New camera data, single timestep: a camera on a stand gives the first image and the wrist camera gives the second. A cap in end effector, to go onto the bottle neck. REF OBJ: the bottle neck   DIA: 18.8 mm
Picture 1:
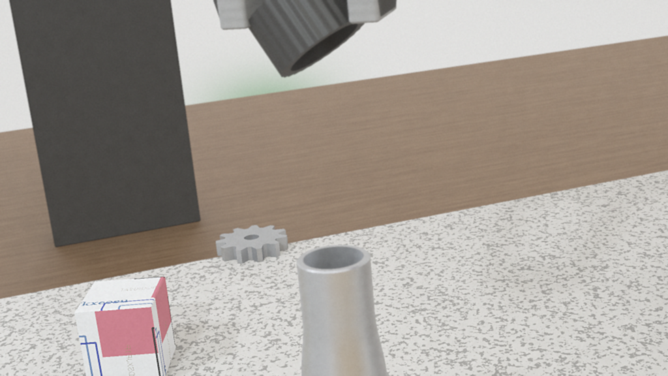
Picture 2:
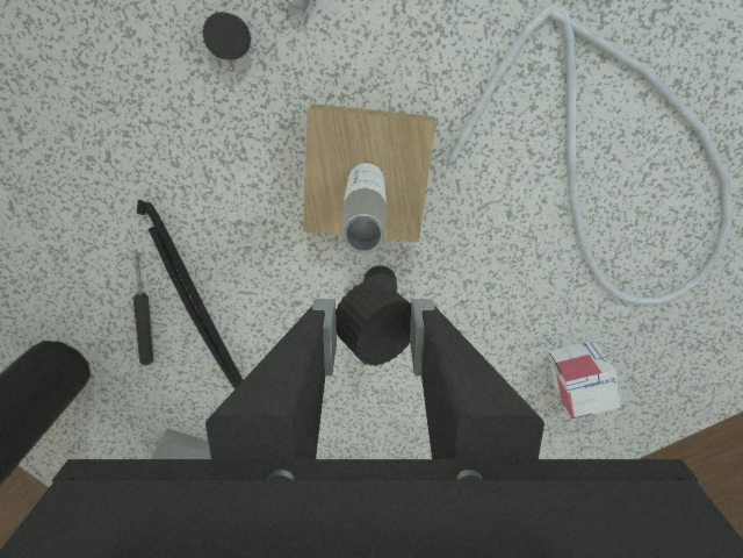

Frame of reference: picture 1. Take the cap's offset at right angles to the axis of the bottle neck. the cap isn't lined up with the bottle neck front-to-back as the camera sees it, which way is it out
back, away from the camera
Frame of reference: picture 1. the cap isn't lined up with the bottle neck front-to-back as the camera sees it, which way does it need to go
forward, toward the camera
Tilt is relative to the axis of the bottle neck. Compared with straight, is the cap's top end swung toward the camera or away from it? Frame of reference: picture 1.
The top end is swung away from the camera.
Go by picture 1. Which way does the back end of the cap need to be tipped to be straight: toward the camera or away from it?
The back end needs to be tipped toward the camera.
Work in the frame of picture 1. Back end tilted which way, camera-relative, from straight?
Away from the camera.
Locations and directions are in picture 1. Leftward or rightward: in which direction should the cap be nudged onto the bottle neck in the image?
Leftward
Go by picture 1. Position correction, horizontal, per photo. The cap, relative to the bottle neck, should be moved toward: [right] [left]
Left
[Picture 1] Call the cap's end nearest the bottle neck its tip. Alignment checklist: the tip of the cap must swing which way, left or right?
left
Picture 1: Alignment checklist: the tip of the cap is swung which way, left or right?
right
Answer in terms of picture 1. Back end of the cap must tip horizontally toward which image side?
Right
